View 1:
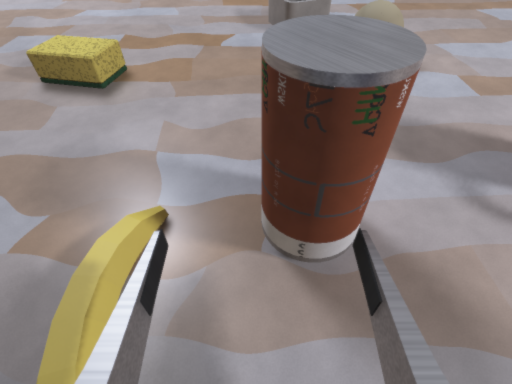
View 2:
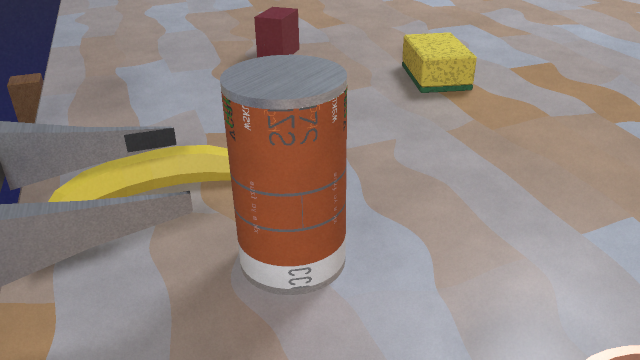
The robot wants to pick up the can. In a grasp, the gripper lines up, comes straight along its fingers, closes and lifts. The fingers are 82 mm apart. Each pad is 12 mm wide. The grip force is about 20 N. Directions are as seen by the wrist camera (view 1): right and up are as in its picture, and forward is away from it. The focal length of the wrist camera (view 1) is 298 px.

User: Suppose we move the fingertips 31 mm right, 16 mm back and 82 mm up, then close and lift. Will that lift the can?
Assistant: No
